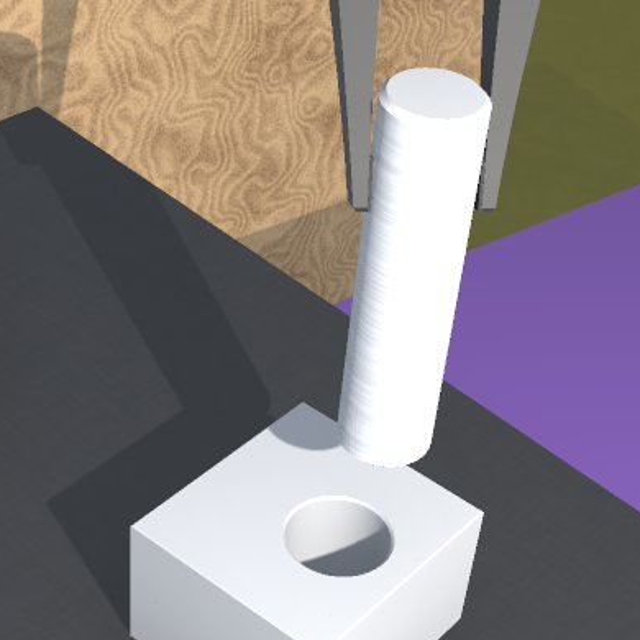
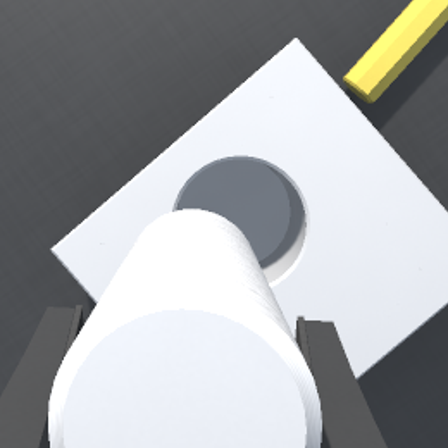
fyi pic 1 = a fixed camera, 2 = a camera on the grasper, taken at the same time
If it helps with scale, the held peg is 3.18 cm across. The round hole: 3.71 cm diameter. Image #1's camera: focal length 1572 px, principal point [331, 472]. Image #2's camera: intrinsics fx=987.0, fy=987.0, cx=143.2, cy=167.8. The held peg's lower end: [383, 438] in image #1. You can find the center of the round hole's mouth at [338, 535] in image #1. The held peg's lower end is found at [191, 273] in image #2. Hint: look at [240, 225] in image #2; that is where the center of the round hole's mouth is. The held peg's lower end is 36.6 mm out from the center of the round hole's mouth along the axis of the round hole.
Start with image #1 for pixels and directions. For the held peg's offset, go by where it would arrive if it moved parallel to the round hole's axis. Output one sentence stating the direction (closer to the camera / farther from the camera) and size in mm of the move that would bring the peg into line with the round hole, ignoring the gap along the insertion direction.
Move it 11.9 mm closer to the camera.

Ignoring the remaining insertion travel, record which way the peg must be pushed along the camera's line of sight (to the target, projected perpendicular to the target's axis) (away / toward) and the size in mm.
Toward, 11.9 mm

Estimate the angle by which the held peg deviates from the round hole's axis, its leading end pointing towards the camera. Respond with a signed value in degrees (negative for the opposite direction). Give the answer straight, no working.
-0.1

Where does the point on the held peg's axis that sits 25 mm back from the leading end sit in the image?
[392, 381]

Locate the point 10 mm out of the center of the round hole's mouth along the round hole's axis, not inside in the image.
[341, 514]

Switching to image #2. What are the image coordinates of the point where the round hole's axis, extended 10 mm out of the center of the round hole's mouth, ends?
[241, 228]

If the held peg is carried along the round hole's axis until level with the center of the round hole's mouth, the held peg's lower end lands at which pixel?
[192, 255]

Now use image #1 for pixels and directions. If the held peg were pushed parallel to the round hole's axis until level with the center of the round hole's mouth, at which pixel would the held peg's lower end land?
[371, 515]
